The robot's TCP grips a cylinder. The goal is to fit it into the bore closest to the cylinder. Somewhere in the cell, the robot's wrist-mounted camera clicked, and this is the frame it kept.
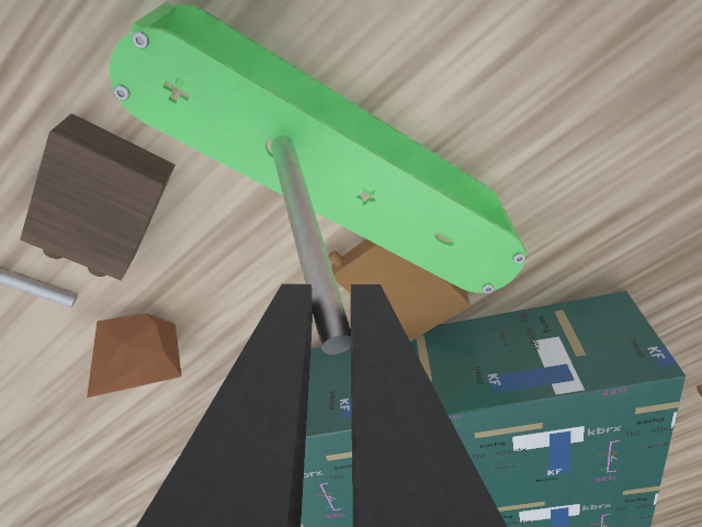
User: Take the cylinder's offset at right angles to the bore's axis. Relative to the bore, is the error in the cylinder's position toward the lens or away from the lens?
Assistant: Toward the lens
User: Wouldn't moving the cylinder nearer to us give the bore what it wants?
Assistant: No
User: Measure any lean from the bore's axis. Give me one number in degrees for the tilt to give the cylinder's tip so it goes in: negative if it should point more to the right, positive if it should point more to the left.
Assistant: -17°
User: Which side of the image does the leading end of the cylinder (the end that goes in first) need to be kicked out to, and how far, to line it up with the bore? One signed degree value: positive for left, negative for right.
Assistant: -17°
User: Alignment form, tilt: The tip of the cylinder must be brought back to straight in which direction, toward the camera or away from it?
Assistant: The tip must be brought back 7° away from the camera.
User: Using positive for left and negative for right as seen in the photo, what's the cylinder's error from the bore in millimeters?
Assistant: -1.0 mm
